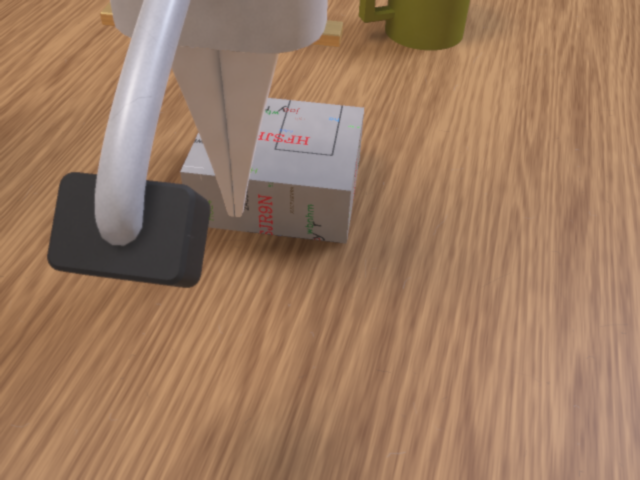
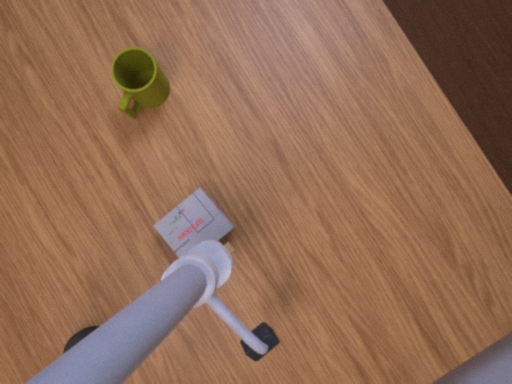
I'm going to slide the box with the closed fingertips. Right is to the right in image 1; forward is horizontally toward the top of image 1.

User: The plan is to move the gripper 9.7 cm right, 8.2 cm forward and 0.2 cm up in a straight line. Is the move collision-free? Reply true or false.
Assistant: false
